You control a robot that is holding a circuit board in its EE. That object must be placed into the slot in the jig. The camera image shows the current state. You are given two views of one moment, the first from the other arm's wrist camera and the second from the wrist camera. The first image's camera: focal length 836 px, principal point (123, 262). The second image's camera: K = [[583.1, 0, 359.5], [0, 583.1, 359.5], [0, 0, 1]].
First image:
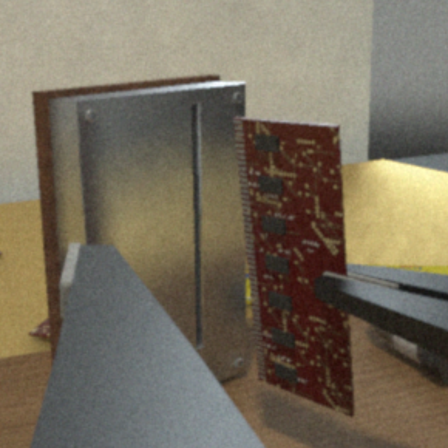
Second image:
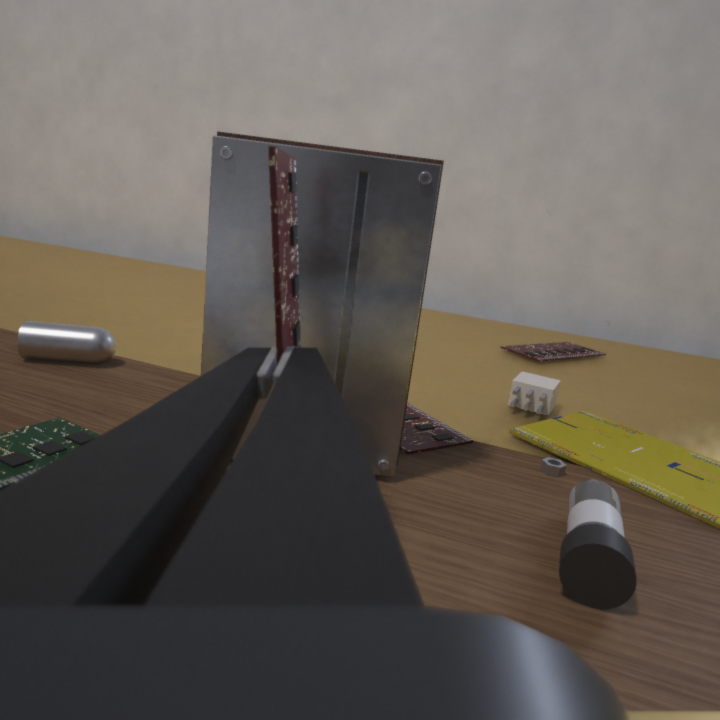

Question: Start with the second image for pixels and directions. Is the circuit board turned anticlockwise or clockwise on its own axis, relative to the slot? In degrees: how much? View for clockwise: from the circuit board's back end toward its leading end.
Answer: 7 degrees anticlockwise

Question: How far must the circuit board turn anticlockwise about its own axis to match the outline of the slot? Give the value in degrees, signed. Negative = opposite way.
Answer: -7

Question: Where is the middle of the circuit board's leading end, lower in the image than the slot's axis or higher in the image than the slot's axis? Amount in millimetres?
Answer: 2.5 mm higher

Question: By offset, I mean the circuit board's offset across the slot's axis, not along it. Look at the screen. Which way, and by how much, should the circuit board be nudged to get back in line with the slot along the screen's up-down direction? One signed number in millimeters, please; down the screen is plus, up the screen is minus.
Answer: +2.5 mm
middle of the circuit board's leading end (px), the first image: (247, 255)
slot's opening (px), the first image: (198, 230)
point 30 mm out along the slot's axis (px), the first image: (252, 242)
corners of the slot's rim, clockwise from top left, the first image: (192, 107), (198, 106), (203, 343), (197, 345)
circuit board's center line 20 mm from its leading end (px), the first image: (290, 266)
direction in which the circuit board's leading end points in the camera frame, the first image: [-0.61, -0.19, 0.77]
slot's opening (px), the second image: (348, 307)
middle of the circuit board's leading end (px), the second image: (297, 323)
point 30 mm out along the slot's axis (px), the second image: (346, 323)
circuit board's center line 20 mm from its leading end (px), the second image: (290, 338)
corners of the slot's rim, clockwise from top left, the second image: (359, 174), (368, 175), (338, 425), (330, 424)
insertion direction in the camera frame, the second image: [0.00, -0.27, 0.96]
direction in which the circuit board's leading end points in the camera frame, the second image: [0.00, -0.27, 0.96]
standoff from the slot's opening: 42.8 mm
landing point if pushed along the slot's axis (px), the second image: (309, 301)
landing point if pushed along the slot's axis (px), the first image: (169, 235)
